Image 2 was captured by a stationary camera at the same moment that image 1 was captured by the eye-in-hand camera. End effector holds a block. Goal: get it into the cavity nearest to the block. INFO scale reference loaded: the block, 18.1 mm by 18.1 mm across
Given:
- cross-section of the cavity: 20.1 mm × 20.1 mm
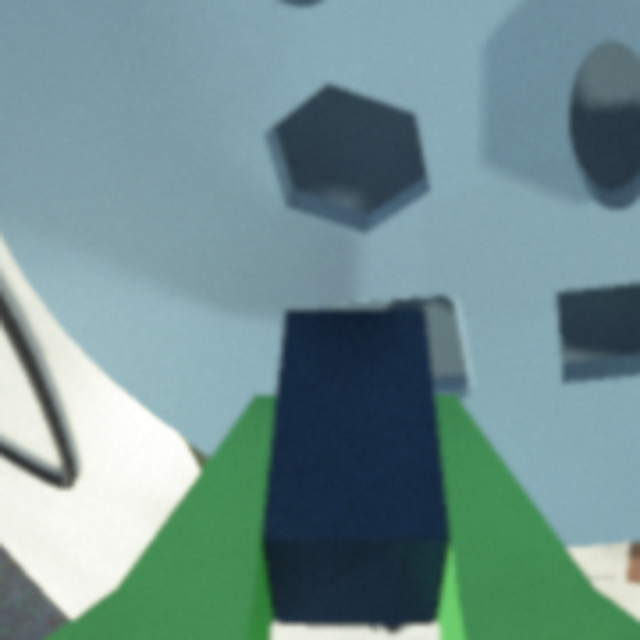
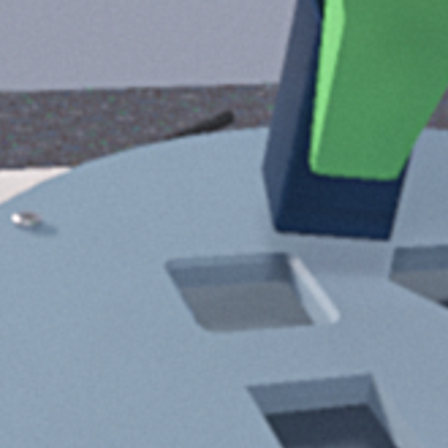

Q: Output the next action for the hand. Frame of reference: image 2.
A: Tilt the block's back end 3.6° left and 6.8° farther from the camera, pivoting on its tip. Roll it 12.1° counterclockwise, as seen from its back end. Move the block 9 mm left and 7 mm closer to the camera. Then slide it straight in.
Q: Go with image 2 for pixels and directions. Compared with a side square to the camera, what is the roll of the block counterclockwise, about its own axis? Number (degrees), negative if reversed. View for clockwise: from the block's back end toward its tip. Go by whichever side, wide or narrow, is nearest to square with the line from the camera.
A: 15.4
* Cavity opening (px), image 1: (396, 354)
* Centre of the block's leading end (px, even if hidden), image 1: (355, 359)
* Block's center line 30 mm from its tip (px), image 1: (355, 545)
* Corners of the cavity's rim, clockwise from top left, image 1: (317, 309), (452, 298), (470, 394), (346, 402)
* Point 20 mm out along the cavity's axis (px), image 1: (382, 456)
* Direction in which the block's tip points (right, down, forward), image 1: [0.00, -0.50, 0.87]
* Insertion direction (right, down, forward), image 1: [0.13, -0.53, 0.84]
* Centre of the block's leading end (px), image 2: (324, 205)
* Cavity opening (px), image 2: (250, 290)
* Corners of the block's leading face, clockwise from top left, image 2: (262, 170), (368, 178), (388, 242), (275, 233)
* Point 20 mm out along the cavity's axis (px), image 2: (267, 168)
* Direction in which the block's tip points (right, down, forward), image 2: [-0.20, 0.92, 0.35]
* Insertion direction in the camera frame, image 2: [-0.14, 0.96, 0.23]
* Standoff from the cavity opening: 12 mm
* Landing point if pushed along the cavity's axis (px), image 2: (313, 277)
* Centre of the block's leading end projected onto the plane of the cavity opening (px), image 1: (366, 300)
